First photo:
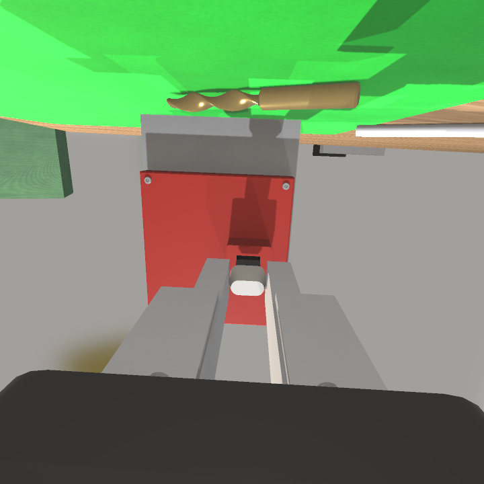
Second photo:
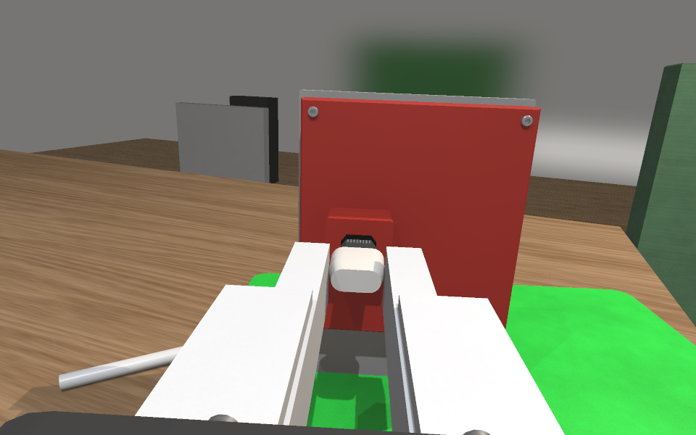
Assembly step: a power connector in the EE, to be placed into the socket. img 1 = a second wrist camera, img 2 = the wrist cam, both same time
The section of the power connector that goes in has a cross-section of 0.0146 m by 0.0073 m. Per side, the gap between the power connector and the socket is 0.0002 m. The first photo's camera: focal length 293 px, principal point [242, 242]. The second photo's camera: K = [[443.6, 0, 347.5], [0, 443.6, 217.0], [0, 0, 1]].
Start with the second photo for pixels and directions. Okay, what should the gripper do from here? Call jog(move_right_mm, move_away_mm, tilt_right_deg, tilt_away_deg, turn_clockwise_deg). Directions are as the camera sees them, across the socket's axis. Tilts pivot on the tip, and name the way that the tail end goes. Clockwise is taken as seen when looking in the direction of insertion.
jog(-0.1, 0.2, 0, 0, 0)
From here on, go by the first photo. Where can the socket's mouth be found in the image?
[248, 261]
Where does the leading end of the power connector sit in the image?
[247, 265]
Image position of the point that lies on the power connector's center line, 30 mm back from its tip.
[247, 286]
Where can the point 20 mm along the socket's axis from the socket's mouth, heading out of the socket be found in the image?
[247, 273]
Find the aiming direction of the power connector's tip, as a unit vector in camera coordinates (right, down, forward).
[0.03, -0.29, 0.96]
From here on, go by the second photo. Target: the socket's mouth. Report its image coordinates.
[358, 243]
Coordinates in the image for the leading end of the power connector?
[358, 247]
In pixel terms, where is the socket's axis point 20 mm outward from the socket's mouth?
[357, 261]
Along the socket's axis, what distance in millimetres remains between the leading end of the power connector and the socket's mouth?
5.7 mm
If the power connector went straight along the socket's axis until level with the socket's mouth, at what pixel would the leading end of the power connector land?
[358, 243]
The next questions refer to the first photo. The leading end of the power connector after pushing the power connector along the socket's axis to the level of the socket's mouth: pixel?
[248, 261]
